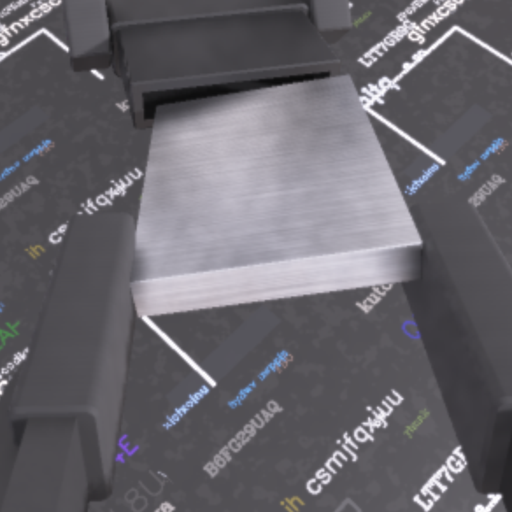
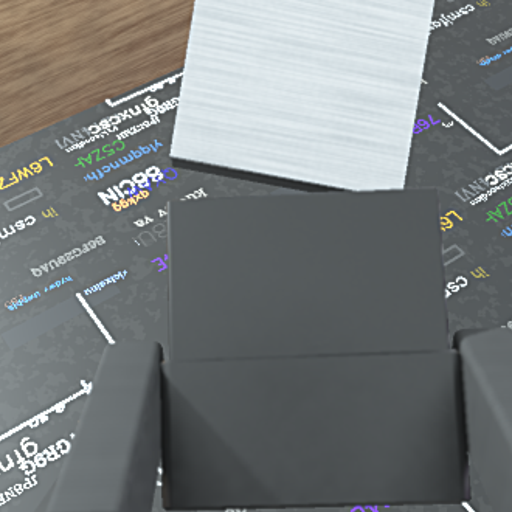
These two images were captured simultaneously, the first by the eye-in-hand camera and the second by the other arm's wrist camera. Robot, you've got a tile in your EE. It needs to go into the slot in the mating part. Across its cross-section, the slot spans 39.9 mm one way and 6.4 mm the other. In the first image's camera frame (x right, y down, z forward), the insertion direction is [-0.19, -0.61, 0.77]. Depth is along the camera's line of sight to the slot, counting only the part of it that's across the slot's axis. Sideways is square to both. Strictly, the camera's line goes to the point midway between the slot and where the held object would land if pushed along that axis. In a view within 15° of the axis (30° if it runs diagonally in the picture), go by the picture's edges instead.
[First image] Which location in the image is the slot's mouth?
[237, 95]
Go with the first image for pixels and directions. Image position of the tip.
[253, 103]
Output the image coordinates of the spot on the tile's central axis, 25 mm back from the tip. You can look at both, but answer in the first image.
[260, 156]
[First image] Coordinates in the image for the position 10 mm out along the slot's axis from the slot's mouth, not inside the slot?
[248, 118]
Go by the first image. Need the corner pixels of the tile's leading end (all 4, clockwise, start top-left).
[156, 105], [349, 74], [351, 102], [162, 132]
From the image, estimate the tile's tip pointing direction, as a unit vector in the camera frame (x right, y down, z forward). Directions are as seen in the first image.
[0.02, -0.52, 0.85]
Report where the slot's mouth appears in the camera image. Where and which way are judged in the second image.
[299, 204]
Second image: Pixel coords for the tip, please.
[284, 183]
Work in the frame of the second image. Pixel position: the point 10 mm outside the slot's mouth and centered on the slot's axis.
[297, 149]
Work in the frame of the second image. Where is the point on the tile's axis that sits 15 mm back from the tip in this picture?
[298, 96]
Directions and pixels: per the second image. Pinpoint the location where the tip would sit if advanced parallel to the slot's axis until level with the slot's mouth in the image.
[285, 205]
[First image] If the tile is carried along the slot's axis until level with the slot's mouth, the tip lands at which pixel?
[249, 94]
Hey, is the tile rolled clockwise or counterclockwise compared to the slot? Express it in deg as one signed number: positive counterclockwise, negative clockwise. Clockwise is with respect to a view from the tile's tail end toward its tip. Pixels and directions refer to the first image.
8
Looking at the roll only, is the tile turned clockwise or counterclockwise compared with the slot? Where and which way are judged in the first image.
Counterclockwise
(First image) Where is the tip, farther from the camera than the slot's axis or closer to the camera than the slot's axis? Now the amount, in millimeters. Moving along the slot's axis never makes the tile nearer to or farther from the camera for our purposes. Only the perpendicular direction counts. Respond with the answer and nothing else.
1.1 mm farther
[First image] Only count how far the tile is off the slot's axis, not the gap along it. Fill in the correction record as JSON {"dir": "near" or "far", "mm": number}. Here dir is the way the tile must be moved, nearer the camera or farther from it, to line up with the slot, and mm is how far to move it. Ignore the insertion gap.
{"dir": "near", "mm": 1.1}
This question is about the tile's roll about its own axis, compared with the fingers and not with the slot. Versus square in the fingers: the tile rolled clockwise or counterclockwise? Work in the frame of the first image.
Counterclockwise
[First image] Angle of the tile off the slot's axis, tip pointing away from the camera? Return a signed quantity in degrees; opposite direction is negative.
11
